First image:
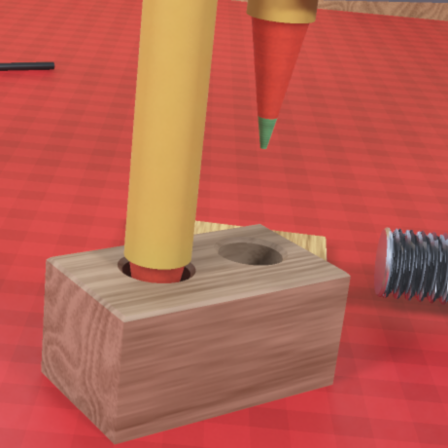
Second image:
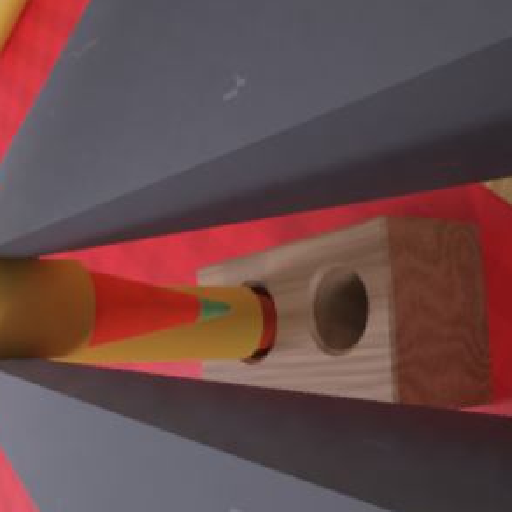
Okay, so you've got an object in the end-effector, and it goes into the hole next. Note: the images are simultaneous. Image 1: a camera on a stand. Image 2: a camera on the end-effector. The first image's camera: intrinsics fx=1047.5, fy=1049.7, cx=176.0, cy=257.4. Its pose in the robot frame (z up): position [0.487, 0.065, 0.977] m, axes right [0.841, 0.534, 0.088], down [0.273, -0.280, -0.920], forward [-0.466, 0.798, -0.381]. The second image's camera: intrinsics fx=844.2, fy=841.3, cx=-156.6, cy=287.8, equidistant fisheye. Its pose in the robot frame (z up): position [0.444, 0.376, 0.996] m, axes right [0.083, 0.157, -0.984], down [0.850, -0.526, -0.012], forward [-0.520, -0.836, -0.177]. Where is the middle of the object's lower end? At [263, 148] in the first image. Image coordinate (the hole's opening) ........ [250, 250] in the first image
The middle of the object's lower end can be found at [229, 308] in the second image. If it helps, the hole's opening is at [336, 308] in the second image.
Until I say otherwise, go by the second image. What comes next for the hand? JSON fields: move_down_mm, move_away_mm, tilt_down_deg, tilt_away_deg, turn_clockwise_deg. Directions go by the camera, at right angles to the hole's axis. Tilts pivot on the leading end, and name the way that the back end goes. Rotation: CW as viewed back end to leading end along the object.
{"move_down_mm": 0.0, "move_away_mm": -0.1, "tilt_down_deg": 0, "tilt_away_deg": 0, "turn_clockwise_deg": 0}
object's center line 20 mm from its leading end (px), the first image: [274, 61]
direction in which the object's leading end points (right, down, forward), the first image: [-0.10, 0.92, 0.38]
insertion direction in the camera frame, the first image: [-0.09, 0.92, 0.38]
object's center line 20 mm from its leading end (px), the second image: [128, 308]
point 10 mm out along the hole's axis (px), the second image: [296, 308]
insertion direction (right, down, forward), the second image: [0.98, 0.01, 0.18]
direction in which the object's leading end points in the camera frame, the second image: [0.98, 0.01, 0.18]
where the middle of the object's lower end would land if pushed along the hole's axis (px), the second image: [335, 308]
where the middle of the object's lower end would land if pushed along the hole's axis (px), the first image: [250, 250]

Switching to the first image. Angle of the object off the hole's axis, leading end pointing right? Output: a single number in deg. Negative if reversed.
-0.4

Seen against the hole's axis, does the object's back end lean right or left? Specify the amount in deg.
0.4 degrees right
